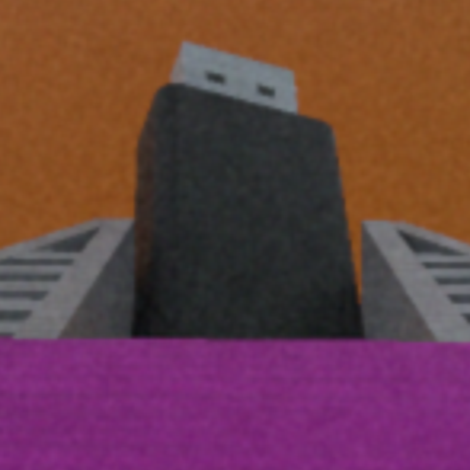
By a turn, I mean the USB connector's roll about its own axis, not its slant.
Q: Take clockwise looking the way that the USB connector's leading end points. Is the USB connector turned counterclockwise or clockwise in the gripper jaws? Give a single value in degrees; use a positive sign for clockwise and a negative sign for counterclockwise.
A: 18
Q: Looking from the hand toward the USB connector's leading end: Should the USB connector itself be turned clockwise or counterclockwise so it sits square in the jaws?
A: Counterclockwise
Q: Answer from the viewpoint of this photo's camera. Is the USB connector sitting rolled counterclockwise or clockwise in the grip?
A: Clockwise
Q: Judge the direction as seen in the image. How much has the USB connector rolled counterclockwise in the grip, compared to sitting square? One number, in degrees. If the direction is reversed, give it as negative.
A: -18
